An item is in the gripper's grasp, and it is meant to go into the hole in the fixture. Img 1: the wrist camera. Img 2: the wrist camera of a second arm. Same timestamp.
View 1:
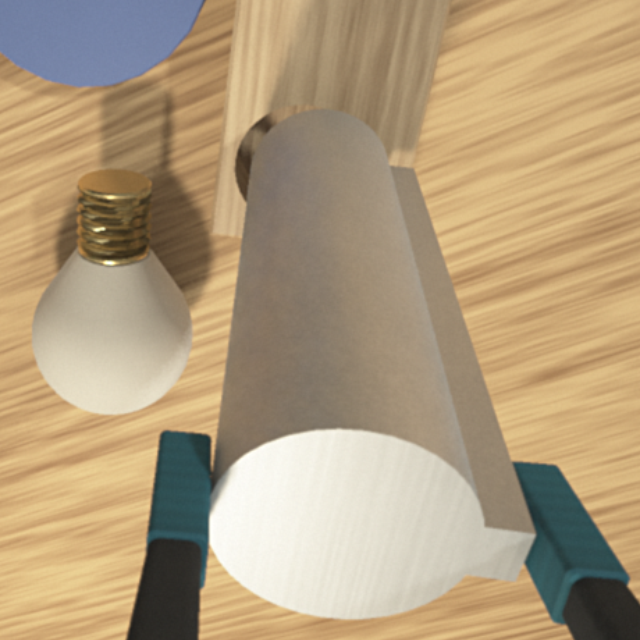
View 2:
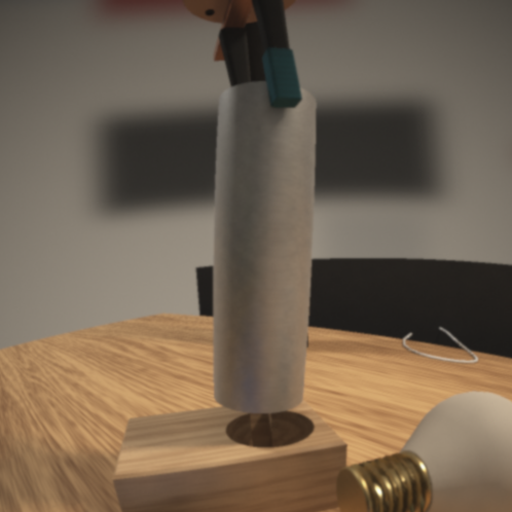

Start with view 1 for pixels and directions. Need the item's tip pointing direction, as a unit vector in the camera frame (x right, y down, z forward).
[0.13, -0.50, 0.86]

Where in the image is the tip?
(318, 174)

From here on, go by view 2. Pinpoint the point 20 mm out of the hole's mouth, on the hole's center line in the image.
(267, 386)

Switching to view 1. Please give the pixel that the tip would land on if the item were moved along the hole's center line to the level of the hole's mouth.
(315, 159)

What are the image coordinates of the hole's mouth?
(299, 168)

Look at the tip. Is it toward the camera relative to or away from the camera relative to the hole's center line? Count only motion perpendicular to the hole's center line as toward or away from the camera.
toward

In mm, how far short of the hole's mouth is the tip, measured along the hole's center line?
14.5 mm

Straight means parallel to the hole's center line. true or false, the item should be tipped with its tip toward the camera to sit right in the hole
false

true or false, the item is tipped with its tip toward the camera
true

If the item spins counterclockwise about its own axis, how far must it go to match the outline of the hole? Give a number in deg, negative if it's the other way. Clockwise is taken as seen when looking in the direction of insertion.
-1

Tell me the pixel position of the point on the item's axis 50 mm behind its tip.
(324, 256)

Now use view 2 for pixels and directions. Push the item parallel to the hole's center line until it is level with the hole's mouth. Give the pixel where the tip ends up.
(260, 424)

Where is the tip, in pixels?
(258, 395)

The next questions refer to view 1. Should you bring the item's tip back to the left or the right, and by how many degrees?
The left, 3°

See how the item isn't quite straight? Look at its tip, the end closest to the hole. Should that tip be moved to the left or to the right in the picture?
Left

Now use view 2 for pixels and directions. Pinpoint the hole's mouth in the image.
(269, 426)

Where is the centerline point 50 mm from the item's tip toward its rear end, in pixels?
(261, 286)

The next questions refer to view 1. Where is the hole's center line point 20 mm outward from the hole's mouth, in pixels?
(302, 190)

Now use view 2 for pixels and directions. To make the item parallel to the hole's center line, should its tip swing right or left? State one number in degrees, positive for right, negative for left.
5

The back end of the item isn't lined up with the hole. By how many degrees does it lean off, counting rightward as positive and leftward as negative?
+5°
